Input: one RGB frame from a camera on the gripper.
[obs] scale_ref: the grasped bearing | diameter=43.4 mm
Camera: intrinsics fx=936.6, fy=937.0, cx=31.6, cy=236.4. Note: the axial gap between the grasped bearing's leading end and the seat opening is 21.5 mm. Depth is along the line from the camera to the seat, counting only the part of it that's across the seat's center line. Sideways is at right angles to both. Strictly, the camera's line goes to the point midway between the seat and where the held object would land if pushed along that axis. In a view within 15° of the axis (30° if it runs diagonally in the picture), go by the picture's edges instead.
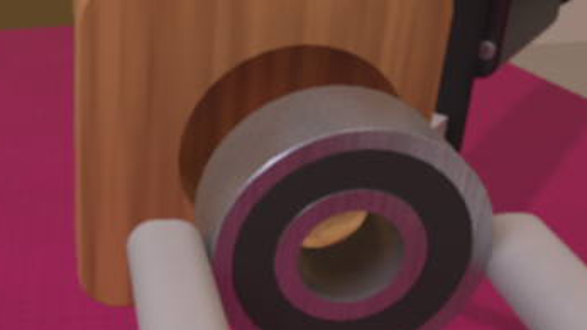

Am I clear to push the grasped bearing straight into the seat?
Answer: Yes. It's lined up and straight, so guide it straight in.
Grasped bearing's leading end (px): (320,205)
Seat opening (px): (292,155)
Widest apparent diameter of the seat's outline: 235 px
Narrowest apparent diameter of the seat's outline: 200 px
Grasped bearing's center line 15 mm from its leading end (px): (345,248)
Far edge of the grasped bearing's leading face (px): (371,295)
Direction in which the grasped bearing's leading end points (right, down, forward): [0.01, -0.48, 0.88]
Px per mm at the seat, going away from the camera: 4.6
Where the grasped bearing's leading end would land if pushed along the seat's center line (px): (292,155)
